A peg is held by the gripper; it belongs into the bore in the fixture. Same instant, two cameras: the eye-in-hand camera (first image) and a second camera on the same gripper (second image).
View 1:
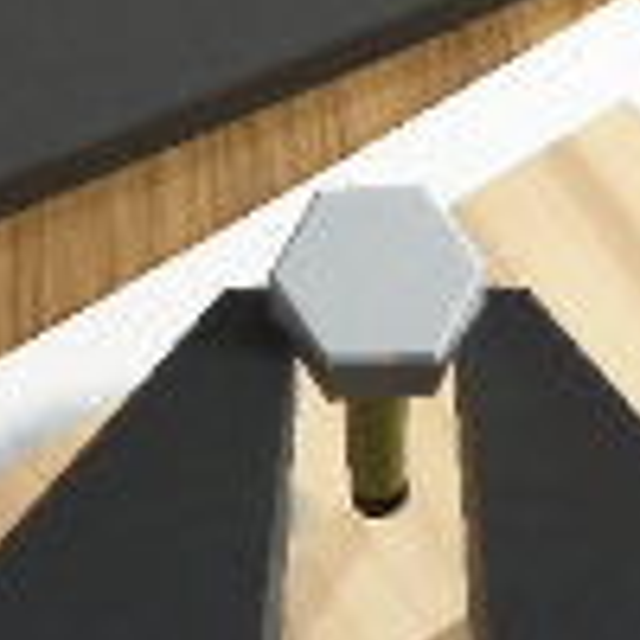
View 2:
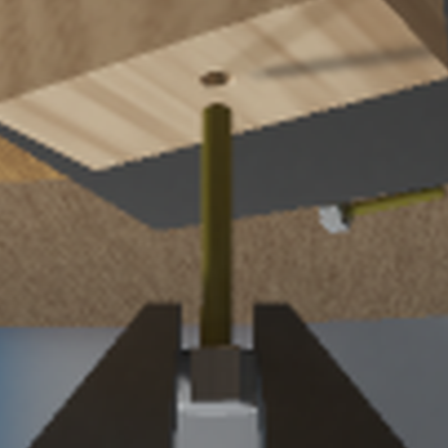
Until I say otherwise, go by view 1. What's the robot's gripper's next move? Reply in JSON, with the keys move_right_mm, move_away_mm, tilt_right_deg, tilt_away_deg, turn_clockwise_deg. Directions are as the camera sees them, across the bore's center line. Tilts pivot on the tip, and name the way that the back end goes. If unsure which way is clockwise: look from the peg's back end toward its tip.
{"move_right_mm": 0.0, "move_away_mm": 0.0, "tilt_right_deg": 0, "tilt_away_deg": 1, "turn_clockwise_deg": 0}

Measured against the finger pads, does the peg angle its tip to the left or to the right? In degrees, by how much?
0°

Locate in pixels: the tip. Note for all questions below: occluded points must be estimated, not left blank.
(376, 473)

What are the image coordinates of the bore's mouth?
(376, 489)

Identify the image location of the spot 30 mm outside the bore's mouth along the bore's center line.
(377, 384)

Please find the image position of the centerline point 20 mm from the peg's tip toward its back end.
(376, 405)

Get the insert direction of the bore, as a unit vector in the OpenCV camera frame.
[0.00, 0.51, 0.86]

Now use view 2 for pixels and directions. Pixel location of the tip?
(217, 109)

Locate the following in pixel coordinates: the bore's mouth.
(216, 80)

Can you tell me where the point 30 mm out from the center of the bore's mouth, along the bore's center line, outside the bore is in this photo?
(216, 252)

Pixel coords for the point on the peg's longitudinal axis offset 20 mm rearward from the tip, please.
(217, 223)

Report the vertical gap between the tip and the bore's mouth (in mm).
5.3

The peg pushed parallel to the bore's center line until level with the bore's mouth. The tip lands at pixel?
(217, 80)

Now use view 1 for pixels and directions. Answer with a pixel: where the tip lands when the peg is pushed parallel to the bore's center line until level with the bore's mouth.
(376, 489)
